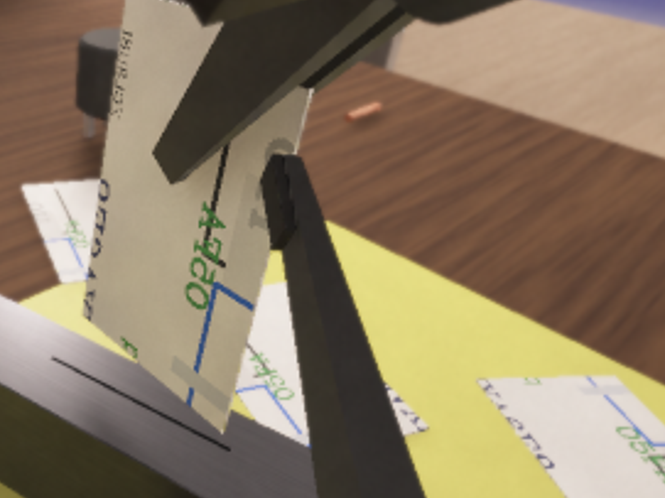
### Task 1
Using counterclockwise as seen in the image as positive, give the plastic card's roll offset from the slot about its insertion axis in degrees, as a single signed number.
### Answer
-20
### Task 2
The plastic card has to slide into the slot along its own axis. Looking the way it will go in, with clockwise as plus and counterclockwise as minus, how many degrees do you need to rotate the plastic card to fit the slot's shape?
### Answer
-20°
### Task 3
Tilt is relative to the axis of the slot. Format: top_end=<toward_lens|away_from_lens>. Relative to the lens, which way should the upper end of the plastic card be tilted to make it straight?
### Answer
top_end=toward_lens
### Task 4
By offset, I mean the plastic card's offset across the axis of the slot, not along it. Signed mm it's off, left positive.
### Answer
-1.7 mm
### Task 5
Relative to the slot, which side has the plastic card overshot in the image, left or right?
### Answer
Right
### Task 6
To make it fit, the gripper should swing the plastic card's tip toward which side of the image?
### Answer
Right
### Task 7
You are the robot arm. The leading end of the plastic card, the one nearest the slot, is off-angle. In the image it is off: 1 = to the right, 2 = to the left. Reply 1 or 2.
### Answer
2
